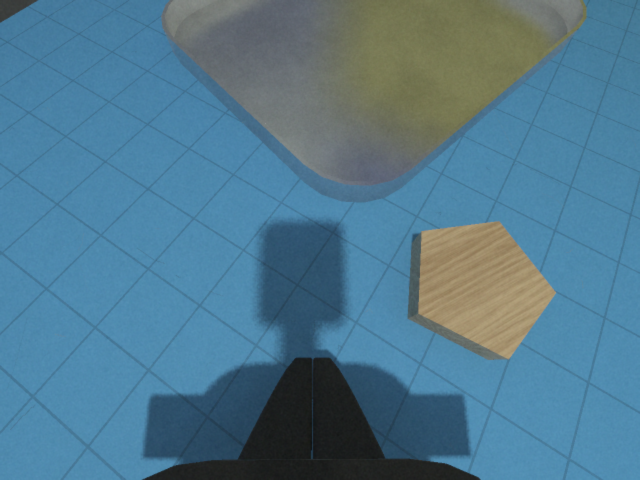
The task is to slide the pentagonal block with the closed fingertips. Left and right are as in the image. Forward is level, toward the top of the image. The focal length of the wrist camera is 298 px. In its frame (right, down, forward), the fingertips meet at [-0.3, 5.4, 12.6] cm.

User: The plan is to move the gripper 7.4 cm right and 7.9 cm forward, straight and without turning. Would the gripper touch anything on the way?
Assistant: Yes.
